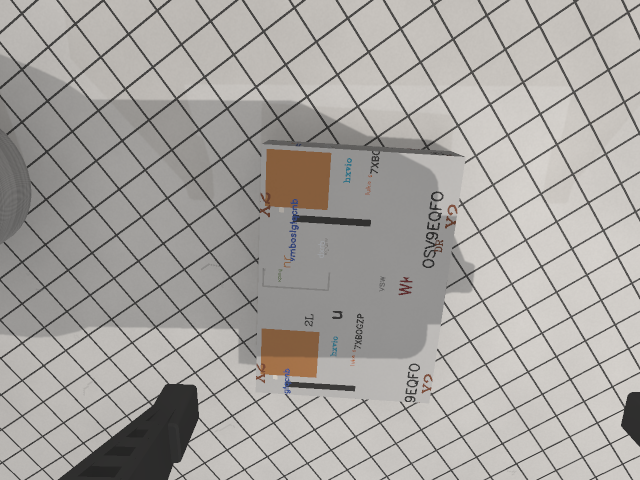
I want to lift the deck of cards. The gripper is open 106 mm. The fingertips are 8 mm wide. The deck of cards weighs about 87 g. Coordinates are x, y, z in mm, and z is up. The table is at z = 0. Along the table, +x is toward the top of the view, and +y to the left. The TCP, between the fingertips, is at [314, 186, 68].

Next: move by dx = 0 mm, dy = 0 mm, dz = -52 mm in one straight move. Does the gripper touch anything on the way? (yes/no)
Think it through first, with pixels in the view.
Path of the gripper's tip: [409, 405] to [385, 314]
Height above the table: 68 mm to 16 mm
Nothing is in the way.
Answer: no

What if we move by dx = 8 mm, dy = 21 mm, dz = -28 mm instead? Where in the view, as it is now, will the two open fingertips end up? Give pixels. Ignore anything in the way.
[153, 321] and [501, 327]

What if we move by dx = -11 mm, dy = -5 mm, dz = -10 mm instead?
[229, 412] and [611, 418]

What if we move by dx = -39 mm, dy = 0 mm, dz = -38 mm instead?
[235, 430] and [536, 436]

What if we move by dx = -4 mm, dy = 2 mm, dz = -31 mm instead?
[218, 352] and [553, 357]

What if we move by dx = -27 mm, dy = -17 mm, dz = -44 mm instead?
[285, 391] and [583, 396]
